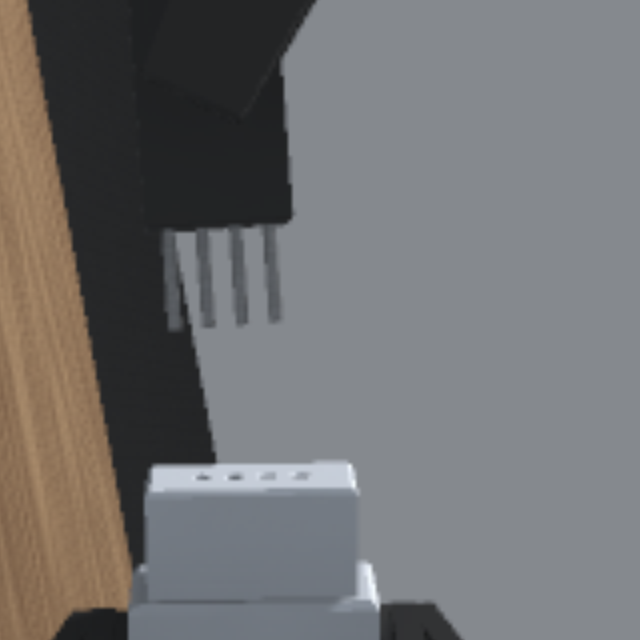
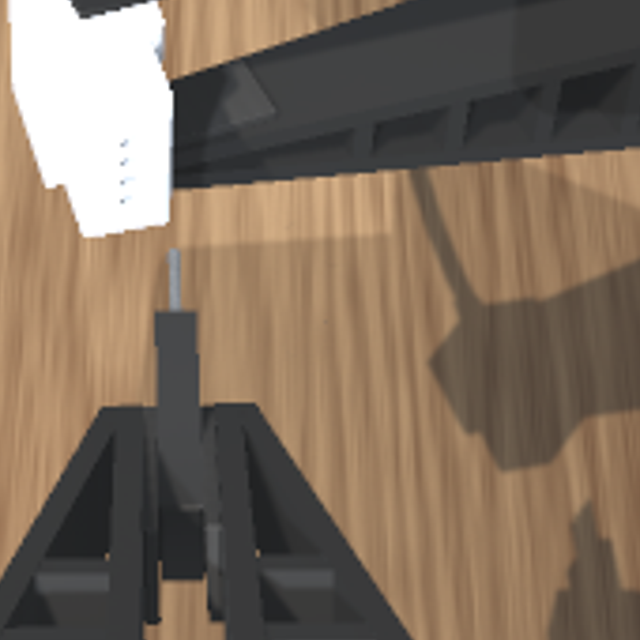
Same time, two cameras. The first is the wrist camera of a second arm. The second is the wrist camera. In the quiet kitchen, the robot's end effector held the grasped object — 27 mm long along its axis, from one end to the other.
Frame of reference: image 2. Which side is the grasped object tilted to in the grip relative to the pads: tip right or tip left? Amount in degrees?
0 degrees
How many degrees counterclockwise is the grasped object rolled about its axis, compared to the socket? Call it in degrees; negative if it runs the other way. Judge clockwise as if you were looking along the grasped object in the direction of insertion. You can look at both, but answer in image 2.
3
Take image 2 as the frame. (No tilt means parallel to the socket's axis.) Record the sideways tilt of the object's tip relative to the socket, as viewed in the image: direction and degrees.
Right, 15°
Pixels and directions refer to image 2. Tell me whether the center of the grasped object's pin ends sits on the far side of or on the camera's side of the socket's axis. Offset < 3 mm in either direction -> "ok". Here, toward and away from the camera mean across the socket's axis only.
ok
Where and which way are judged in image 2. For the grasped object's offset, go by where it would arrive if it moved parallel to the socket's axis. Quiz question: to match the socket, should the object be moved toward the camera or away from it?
Toward it
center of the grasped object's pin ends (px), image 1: (225, 325)
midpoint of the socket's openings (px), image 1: (250, 476)
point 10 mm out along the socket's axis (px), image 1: (247, 348)
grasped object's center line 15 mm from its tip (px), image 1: (211, 128)
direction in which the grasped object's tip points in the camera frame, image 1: [0.07, 1.00, -0.06]
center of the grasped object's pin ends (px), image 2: (174, 279)
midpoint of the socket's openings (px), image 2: (128, 173)
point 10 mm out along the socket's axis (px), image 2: (158, 252)
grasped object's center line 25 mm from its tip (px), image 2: (181, 524)
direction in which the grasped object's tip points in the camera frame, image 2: [0.01, -0.72, 0.69]
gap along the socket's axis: 12.0 mm
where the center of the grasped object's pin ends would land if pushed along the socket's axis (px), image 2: (138, 184)
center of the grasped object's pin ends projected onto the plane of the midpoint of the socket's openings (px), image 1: (229, 480)
